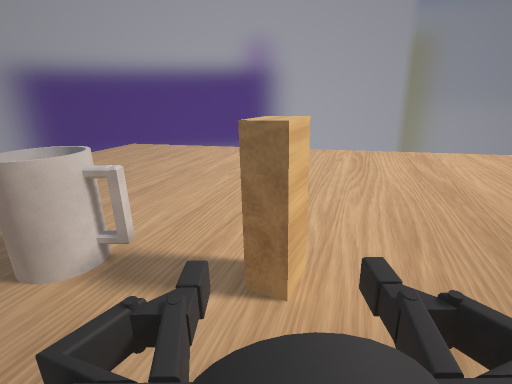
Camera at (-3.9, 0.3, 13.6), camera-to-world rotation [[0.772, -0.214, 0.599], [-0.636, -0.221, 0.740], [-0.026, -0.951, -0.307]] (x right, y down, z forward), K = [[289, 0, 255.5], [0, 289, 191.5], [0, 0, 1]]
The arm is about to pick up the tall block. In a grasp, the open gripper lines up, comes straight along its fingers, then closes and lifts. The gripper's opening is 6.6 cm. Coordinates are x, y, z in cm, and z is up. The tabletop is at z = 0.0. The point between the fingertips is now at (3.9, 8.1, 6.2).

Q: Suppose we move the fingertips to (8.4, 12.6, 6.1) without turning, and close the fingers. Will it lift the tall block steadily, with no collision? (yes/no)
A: no

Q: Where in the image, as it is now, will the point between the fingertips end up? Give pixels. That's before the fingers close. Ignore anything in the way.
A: (284, 218)

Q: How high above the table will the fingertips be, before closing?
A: 6.1 cm
